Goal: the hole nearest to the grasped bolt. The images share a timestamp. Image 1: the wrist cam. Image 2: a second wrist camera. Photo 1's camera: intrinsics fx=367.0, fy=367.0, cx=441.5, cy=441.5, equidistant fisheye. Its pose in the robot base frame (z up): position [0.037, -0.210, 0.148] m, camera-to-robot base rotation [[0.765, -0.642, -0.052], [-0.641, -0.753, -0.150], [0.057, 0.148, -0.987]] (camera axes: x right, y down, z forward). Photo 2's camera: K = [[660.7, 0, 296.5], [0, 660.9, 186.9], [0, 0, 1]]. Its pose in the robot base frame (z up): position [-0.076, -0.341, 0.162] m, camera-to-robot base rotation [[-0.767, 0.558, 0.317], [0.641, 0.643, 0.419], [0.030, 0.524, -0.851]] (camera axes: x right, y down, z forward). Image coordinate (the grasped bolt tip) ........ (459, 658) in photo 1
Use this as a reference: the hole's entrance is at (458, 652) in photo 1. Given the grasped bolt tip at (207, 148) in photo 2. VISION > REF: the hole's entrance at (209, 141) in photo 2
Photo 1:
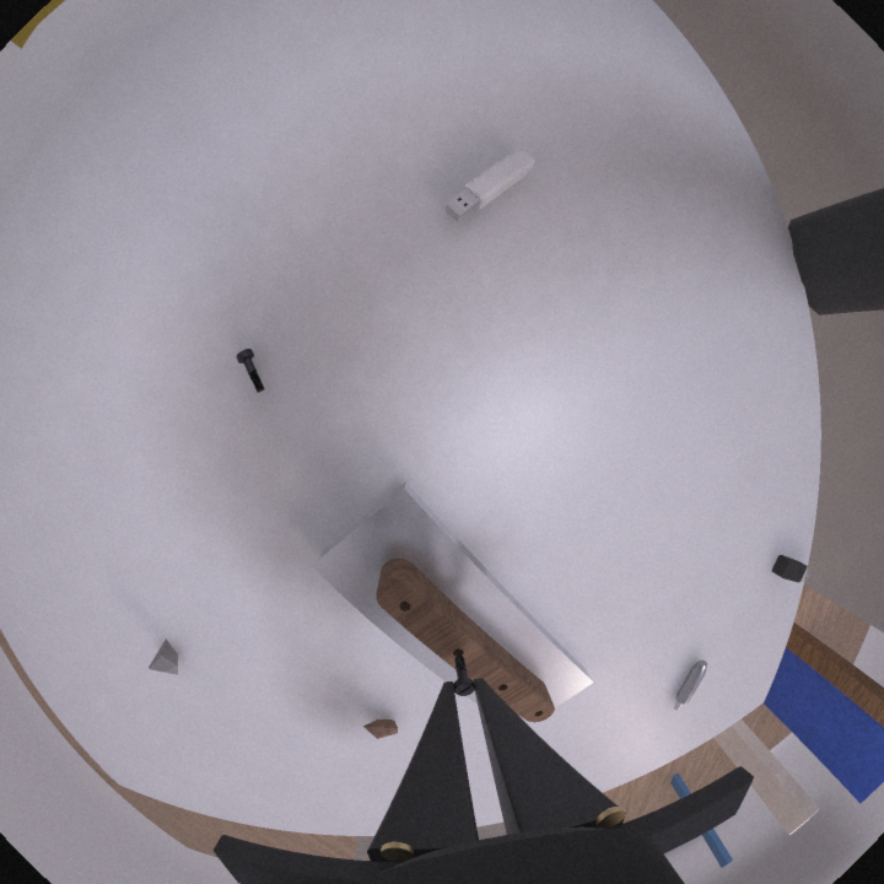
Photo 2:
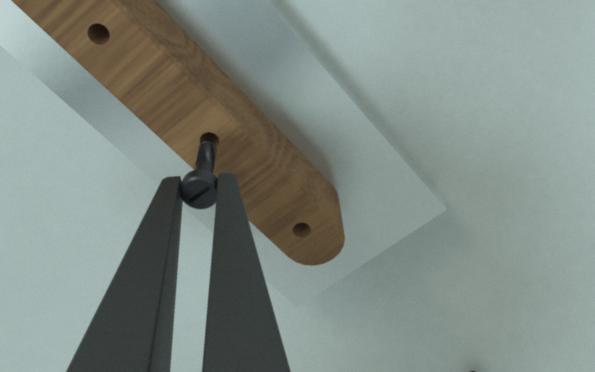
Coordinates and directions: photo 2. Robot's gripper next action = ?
It's lined up and straight, so slide it straight in.
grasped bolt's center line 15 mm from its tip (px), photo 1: (463, 683)
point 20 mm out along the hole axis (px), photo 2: (201, 188)
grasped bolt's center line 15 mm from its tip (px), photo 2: (201, 184)
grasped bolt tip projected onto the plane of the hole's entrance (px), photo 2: (209, 141)
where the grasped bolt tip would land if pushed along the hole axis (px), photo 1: (458, 652)
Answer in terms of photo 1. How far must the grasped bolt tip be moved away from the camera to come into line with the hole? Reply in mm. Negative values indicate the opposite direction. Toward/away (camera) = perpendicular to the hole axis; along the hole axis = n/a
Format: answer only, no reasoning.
0.0
